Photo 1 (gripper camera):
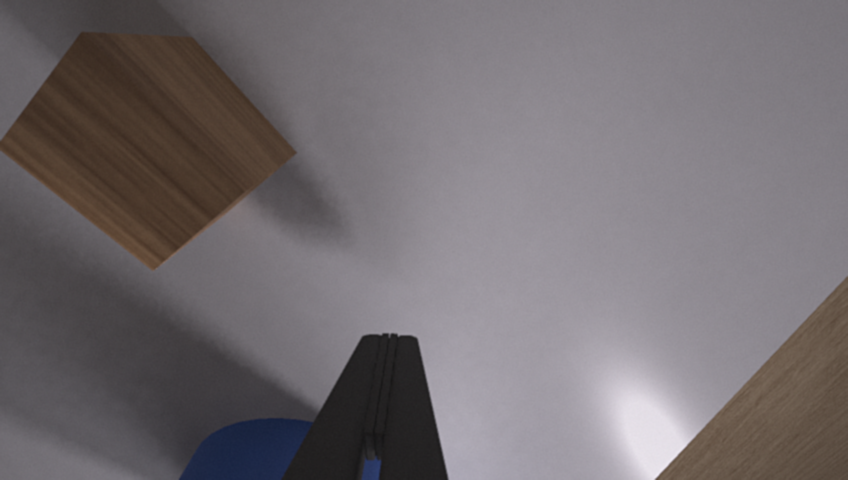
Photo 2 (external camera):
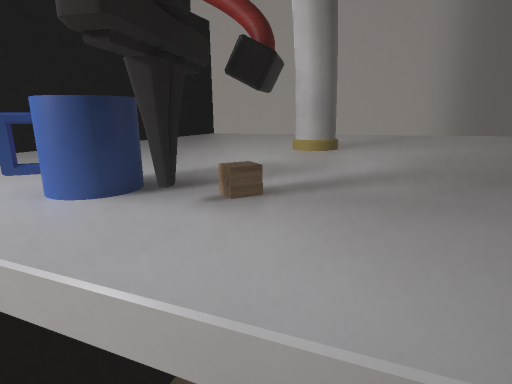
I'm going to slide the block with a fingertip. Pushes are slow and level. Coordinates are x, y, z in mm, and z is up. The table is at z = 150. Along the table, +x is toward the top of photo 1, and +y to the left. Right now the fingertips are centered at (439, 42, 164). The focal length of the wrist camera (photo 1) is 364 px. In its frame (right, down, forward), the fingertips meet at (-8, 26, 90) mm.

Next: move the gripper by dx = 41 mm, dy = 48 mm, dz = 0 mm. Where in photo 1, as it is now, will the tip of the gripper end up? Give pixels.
(145, 187)

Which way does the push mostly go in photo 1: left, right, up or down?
left

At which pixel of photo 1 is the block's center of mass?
(173, 150)

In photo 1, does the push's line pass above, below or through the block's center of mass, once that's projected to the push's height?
Below it

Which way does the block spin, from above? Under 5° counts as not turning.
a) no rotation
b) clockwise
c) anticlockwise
b
